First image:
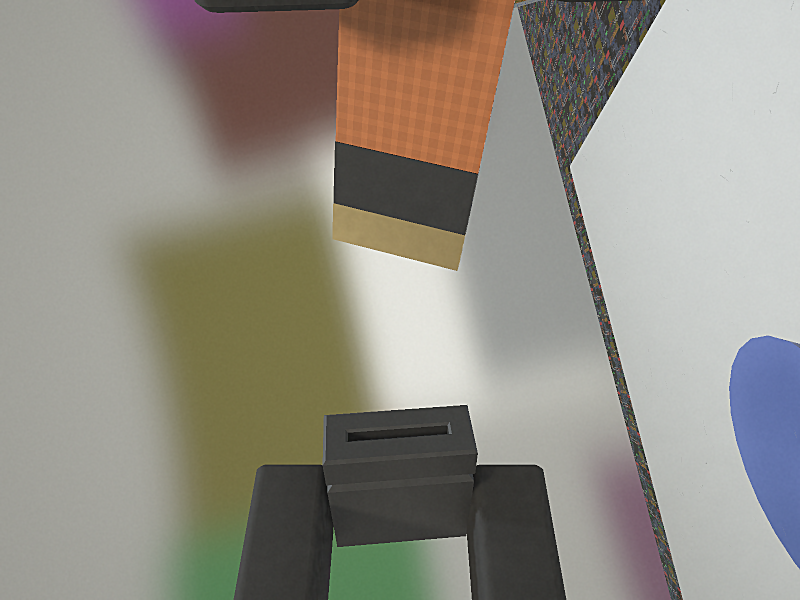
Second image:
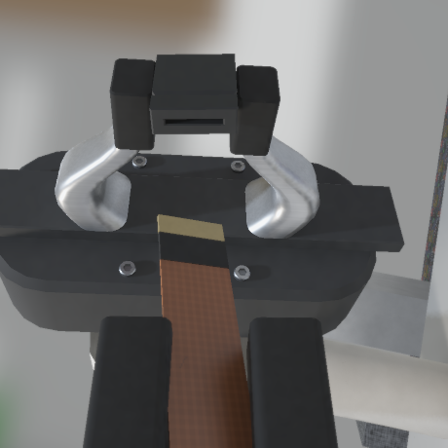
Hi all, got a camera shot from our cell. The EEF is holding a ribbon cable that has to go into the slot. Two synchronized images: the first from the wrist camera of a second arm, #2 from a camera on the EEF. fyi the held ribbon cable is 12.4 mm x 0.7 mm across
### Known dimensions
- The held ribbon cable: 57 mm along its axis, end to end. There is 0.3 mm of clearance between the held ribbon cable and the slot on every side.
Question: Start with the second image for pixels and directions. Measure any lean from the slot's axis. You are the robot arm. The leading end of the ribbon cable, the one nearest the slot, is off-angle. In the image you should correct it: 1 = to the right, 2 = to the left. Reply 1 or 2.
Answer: 1
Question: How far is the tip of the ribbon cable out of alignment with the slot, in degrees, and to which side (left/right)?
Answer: 6.4 degrees, left
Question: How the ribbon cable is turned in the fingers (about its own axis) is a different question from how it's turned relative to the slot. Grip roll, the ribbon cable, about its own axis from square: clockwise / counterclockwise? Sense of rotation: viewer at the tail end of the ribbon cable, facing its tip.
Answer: Clockwise
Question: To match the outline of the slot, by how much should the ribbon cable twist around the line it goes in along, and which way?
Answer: Anticlockwise, 21.0°.
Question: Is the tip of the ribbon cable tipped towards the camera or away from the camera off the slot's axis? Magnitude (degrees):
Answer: 0.5 deg away
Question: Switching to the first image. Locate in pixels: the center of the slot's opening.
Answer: [398, 431]
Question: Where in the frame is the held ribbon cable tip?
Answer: [394, 252]
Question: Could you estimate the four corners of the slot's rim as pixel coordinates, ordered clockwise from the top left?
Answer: [347, 431], [447, 423], [449, 432], [347, 440]
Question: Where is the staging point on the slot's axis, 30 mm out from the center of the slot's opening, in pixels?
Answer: [394, 240]
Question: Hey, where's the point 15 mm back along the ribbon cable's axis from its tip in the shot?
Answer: [413, 96]
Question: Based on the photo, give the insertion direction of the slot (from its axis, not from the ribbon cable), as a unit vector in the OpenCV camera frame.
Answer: [0.01, 0.75, 0.66]
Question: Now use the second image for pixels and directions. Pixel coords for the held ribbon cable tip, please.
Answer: [190, 220]
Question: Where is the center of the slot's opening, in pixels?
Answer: [194, 122]
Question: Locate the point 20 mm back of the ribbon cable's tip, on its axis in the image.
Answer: [200, 316]
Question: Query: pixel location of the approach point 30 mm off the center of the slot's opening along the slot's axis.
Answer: [189, 225]
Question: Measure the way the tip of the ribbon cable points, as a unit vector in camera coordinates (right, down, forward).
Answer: [-0.10, -0.67, 0.74]
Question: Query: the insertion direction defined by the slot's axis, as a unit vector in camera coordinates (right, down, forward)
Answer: [0.01, -0.67, 0.74]
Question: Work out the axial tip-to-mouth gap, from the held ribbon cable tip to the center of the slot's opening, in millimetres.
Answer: 28.8
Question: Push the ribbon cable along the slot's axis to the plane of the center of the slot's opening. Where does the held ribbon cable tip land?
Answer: [194, 122]
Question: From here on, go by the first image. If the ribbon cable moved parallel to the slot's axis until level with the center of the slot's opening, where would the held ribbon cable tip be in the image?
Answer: [398, 433]
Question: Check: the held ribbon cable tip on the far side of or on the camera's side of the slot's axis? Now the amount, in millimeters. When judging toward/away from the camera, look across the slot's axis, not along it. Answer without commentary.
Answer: 0.2 mm to the camera's side
